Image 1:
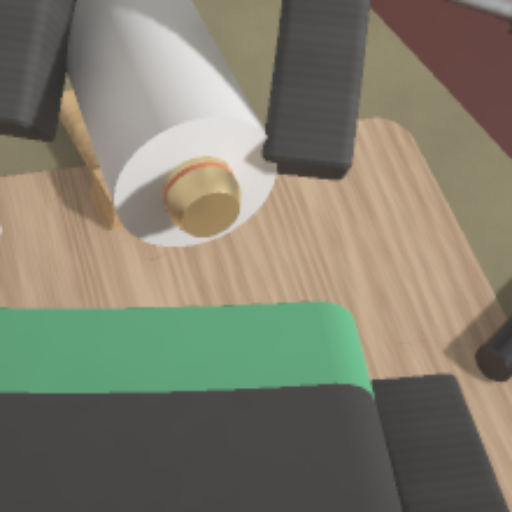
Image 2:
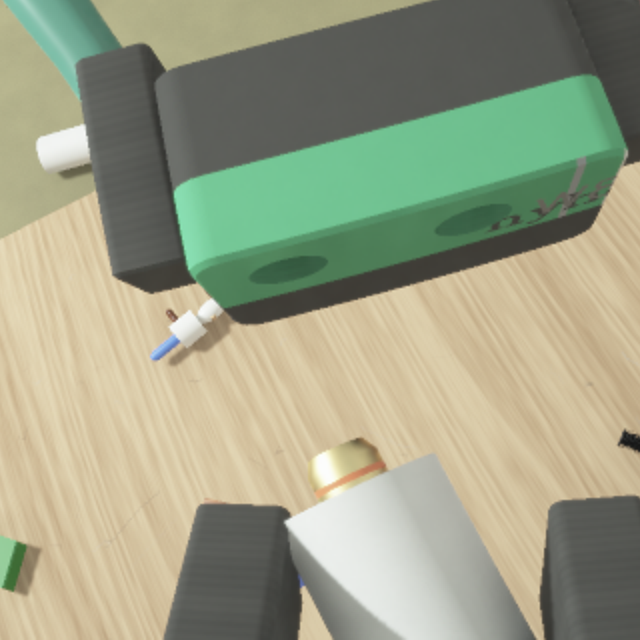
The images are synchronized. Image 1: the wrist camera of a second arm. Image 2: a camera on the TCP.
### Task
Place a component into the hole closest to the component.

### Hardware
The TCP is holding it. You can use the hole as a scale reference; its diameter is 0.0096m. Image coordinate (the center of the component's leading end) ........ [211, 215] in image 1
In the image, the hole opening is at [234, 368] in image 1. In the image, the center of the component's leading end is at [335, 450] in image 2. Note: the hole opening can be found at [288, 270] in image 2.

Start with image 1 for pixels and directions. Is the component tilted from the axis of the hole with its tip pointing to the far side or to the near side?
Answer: far side
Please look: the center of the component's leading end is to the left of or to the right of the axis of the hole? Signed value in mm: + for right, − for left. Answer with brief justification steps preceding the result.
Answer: Tip at [211, 215], hole at [234, 368]
Gap along the axis ≈ 22.0 mm
Pushed straight in, it lands at [233, 367]
Its miss has a component of 1.5 px left
Scale that way ≈ 10.5 px/mm
Offset = 1.5 / 10.5 = 0.1 mm
So: -0.1
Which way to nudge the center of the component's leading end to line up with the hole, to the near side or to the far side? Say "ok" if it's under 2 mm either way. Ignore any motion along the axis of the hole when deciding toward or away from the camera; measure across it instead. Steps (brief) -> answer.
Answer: Image 1: tip at [211, 215], hole at [234, 368]
Image 2: tip at [335, 450], hole at [288, 270]
Let g be the gap along the axis, d the offset away from image 1's camera, and s the offset to the right in image 1
s ≈ -0.1 mm
In image 1 it looks 17.3 mm out along the axis: 0.78 g - 0.63 d = 17.3
In image 2 it looks 21.1 mm out along the axis: 0.96 g + 0.28 d - 0.03 s = 21.1
Solving: g = 22.0 mm, d = -0.2 mm
So: ok
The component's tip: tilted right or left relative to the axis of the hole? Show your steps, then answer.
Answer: Tip at [211, 215]
30 mm back along its center line: [142, 64]
If it were straight, that would be at [187, 62]
The difference has a component of 44.4 px left
At about 7.56 px/mm, that's 44.4 / 7.56 = 5.9 mm
Its tail end leans asin(5.9 / 30) = 11° that way, so its tip points right
So: right
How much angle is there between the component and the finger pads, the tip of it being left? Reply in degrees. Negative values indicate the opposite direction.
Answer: -26
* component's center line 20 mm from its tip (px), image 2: [416, 606]
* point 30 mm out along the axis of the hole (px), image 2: [352, 518]
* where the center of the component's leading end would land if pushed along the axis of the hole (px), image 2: [289, 269]
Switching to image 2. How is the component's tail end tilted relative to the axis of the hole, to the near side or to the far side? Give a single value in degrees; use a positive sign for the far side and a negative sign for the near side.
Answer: -1
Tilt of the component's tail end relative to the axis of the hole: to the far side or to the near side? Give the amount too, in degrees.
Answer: near side, 1 deg
